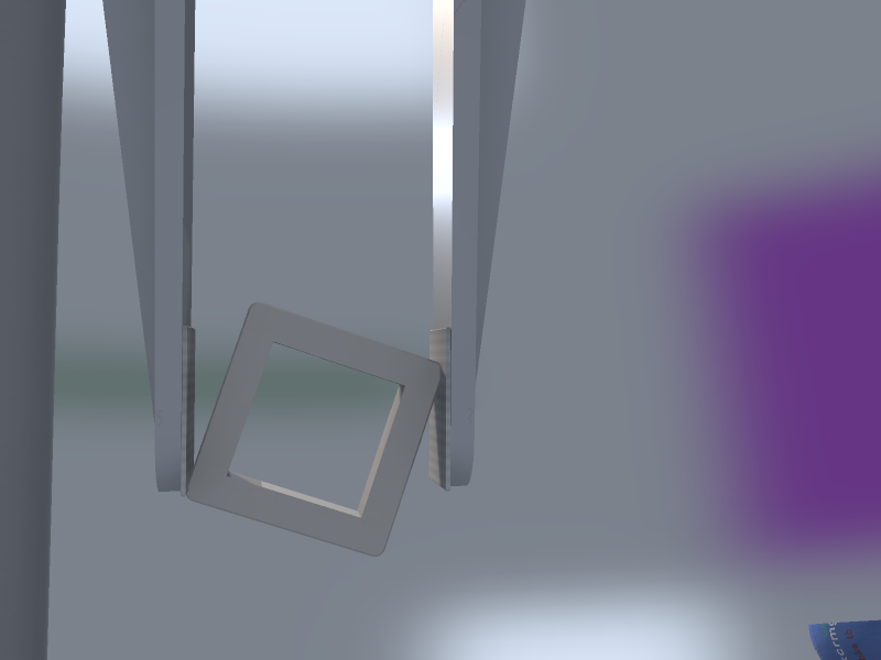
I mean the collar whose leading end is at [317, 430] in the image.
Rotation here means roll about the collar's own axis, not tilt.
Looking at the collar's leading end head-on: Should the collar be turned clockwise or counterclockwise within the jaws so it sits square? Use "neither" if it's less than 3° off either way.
Counterclockwise
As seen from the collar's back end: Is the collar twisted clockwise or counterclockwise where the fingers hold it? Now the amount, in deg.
Counterclockwise, 18°
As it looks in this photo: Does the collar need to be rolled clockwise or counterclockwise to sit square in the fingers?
Counterclockwise
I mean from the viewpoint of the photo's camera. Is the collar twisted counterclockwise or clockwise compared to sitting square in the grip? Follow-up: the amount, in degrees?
Clockwise, 18°
